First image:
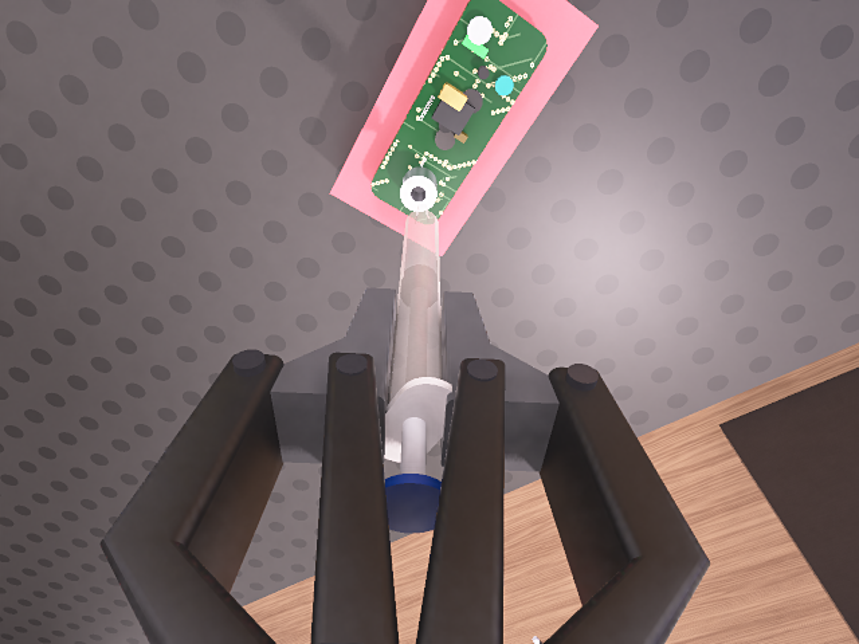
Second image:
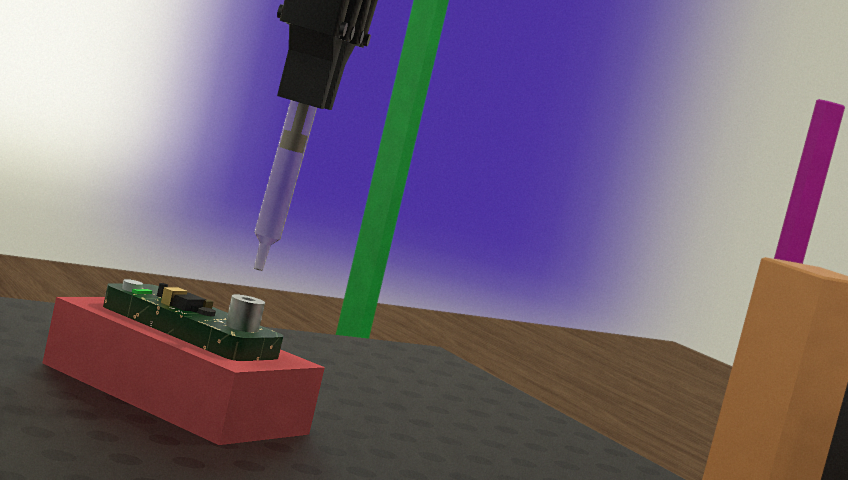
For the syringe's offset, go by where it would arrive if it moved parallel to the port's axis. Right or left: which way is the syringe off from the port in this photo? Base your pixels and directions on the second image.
It's off to the right.

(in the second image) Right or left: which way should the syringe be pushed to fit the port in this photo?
It should be pushed to the left.

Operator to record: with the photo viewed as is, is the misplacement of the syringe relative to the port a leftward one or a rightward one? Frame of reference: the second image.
Rightward

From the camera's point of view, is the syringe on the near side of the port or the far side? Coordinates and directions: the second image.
The far side.

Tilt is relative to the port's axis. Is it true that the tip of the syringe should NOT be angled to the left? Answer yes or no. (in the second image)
yes

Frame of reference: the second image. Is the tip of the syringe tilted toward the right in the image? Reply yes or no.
no

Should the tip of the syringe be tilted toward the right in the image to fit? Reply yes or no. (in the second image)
yes
